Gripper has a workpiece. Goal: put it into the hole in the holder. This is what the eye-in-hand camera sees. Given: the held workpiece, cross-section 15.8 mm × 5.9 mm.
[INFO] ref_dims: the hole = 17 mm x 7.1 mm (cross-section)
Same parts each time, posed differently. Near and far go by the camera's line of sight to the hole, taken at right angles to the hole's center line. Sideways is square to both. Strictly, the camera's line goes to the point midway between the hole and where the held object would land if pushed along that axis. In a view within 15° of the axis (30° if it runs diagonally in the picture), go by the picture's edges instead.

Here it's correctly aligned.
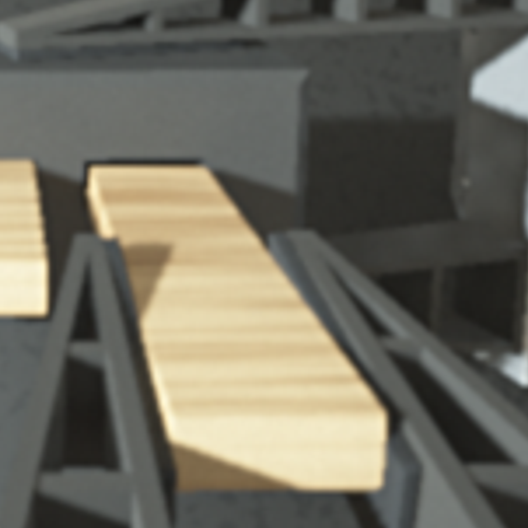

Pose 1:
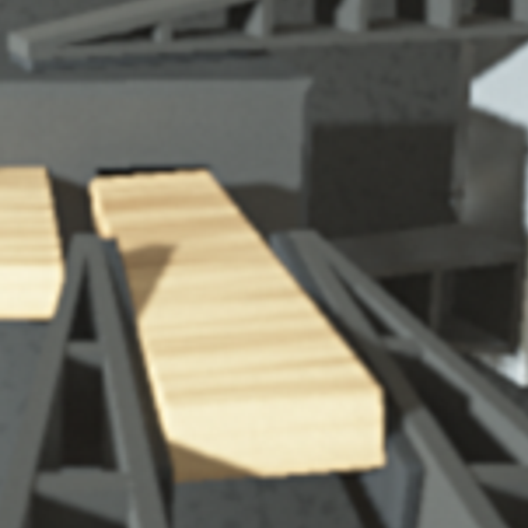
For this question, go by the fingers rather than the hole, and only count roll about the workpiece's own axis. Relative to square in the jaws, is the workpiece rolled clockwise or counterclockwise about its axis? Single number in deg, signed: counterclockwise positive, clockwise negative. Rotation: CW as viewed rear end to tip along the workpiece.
4

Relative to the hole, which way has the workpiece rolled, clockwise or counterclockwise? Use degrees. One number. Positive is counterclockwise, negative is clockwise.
4

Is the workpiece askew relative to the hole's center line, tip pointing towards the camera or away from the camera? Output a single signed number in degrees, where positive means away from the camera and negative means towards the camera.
2

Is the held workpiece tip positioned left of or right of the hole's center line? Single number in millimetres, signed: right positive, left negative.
-0.8

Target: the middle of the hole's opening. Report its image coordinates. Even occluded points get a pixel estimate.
(153, 190)

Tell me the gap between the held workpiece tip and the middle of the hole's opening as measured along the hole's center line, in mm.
6.9 mm

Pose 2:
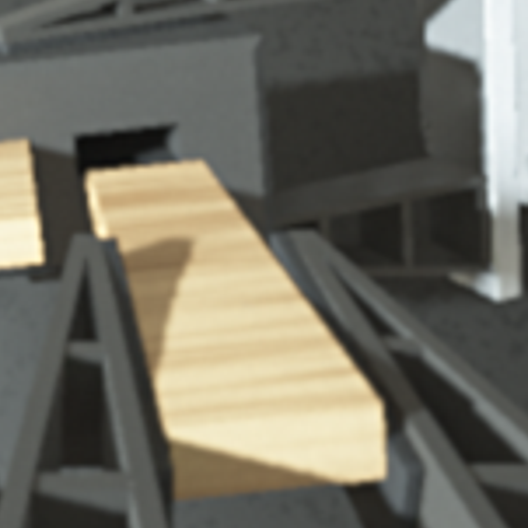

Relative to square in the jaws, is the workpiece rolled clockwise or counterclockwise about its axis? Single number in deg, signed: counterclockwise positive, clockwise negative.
6

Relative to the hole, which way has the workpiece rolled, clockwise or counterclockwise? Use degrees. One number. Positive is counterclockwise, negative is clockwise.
0

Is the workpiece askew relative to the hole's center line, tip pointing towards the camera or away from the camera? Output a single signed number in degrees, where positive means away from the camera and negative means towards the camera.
0

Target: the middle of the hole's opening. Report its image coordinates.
(127, 150)

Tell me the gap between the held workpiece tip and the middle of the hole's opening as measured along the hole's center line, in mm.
23.4 mm

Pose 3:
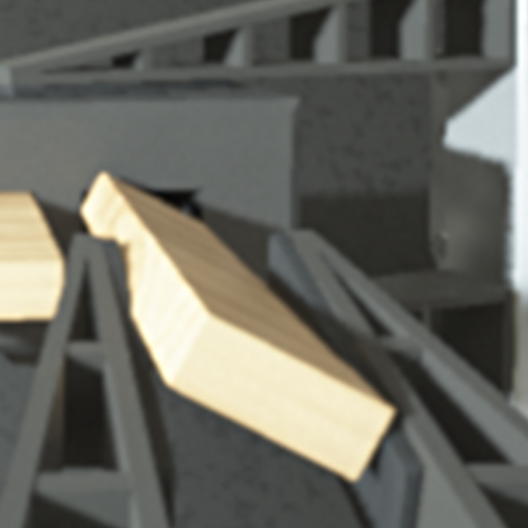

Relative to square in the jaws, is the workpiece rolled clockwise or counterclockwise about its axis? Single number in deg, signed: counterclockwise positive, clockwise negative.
-28

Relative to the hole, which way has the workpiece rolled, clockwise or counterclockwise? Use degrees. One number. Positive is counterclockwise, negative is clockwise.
-28

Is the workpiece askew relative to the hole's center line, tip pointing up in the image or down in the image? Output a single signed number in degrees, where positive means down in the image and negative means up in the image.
0

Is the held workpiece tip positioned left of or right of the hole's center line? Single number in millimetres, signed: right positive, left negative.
-0.4

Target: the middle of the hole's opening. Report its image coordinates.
(142, 214)

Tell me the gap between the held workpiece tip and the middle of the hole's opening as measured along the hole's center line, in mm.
2.0 mm
